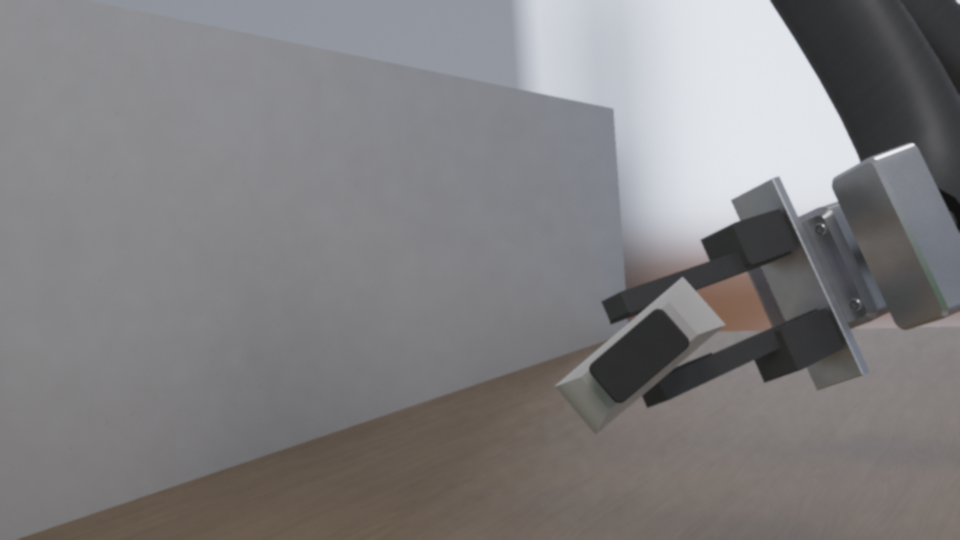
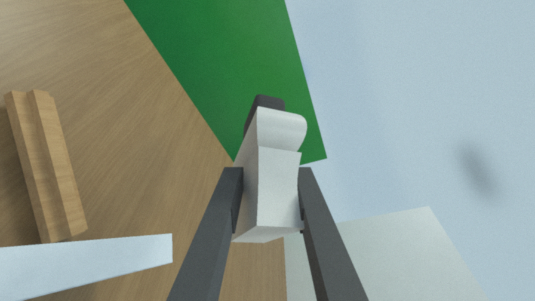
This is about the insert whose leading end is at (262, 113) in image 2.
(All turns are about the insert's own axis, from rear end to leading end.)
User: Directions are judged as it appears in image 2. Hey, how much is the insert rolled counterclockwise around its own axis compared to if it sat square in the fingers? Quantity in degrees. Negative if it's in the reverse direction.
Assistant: -18
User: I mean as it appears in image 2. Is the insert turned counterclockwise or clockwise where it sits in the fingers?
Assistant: clockwise
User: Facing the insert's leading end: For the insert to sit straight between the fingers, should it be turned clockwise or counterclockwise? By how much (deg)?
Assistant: clockwise, 18 degrees
